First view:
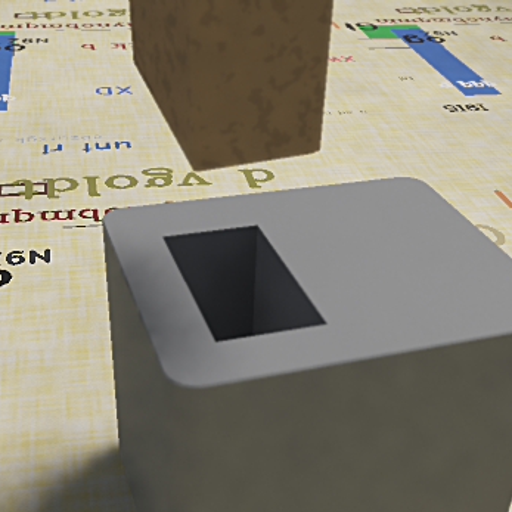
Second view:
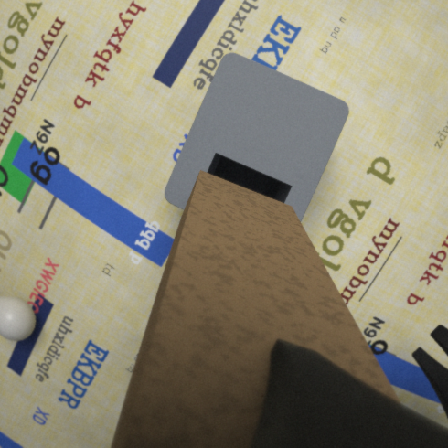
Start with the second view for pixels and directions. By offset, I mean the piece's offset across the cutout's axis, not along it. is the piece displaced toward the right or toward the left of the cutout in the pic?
toward the left
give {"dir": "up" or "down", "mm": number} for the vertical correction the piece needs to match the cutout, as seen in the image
{"dir": "up", "mm": 4}
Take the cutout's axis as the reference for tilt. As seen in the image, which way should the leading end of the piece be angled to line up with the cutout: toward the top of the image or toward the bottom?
bottom
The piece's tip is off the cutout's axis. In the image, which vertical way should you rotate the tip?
Down
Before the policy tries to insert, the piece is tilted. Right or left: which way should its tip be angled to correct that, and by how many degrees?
Right, 5 degrees
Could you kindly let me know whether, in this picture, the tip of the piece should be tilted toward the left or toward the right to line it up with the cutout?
The tip should be tilted toward the right.
